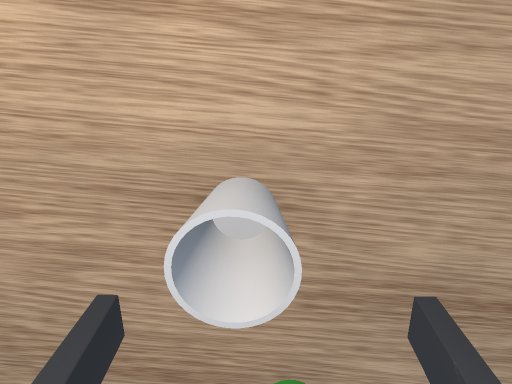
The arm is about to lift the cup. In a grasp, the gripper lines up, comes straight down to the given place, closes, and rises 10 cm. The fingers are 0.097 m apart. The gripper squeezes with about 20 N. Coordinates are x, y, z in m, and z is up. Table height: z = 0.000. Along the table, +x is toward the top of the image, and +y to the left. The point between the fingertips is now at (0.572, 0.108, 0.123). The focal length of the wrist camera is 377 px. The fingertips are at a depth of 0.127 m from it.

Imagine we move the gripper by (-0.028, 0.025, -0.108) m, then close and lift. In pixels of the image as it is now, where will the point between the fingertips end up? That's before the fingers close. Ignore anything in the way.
(223, 238)

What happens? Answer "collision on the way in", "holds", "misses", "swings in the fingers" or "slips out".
holds

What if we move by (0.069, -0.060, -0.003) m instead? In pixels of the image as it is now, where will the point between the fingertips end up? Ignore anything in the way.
(485, 108)

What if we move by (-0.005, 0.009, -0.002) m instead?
(238, 325)
